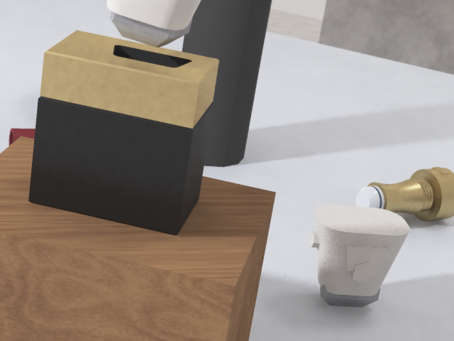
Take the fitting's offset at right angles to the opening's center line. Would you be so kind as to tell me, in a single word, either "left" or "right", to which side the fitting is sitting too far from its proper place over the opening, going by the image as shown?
left

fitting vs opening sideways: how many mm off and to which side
3.5 mm, left

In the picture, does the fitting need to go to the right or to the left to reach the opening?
It needs to go to the right.

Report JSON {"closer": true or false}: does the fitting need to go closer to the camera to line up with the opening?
{"closer": false}

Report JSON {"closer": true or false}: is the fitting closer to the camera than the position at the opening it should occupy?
{"closer": true}

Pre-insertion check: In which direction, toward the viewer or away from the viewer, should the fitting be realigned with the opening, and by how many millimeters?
Away from the viewer, 4.5 mm

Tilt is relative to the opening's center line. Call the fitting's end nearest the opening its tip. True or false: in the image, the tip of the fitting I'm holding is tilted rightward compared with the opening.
False

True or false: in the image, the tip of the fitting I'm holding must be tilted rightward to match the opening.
True

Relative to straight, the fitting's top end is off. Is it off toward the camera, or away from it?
toward

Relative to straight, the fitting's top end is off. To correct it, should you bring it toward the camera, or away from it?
away

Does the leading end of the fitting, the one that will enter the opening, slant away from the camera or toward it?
away
